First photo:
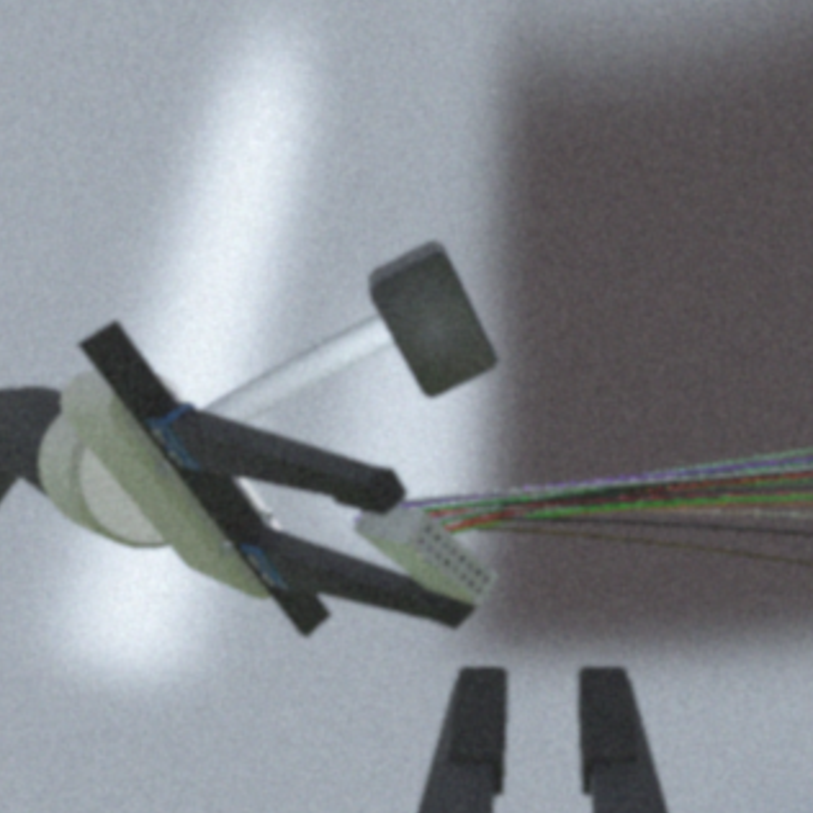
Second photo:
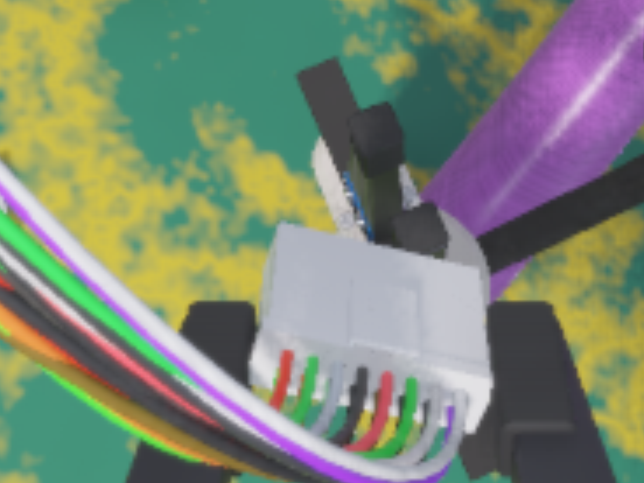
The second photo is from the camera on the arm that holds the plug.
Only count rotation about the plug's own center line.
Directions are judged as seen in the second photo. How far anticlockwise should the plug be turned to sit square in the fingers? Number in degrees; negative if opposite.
17
